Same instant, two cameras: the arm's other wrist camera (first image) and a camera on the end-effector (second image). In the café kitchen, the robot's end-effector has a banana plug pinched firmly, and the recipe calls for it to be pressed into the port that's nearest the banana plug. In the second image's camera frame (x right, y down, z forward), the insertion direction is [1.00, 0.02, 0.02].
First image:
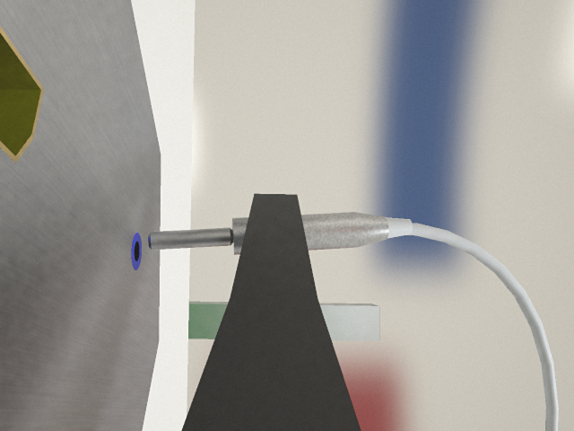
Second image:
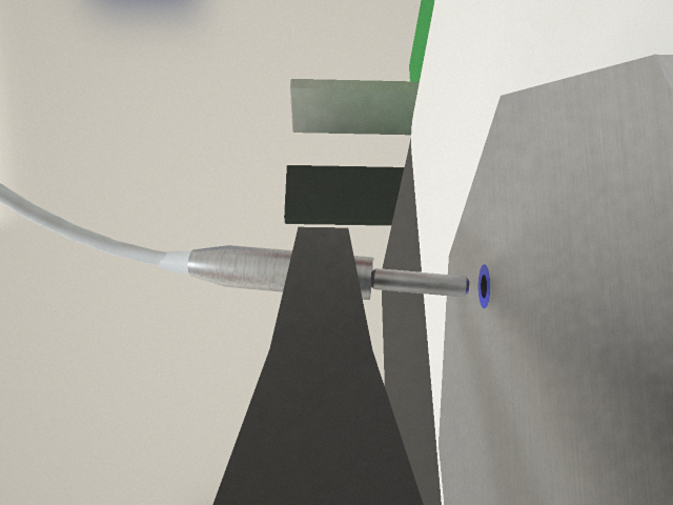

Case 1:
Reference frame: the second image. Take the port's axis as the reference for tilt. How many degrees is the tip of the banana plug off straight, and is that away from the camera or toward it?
7°, toward the camera
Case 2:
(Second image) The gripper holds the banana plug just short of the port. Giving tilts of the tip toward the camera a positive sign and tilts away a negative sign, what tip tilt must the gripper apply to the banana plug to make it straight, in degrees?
-7°
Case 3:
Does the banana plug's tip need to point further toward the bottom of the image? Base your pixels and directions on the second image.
No
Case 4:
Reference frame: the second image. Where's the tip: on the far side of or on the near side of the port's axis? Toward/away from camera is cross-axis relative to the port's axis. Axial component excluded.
Far side
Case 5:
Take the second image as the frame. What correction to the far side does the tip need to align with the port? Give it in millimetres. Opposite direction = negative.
-2.4
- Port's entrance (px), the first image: (136, 251)
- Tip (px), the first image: (149, 241)
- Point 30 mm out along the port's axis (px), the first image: (277, 253)
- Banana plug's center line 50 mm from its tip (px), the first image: (372, 228)
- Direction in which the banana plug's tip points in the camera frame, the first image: [-0.99, 0.05, -0.14]
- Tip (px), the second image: (468, 286)
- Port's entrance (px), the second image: (484, 286)
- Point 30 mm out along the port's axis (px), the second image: (319, 283)
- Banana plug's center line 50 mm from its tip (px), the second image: (207, 264)
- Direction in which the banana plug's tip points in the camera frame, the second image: [0.99, 0.08, -0.10]
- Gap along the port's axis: 2.3 mm
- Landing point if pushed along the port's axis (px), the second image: (480, 287)
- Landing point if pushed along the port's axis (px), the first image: (138, 240)
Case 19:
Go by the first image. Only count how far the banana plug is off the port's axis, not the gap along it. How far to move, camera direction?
1.0 mm toward the camera.
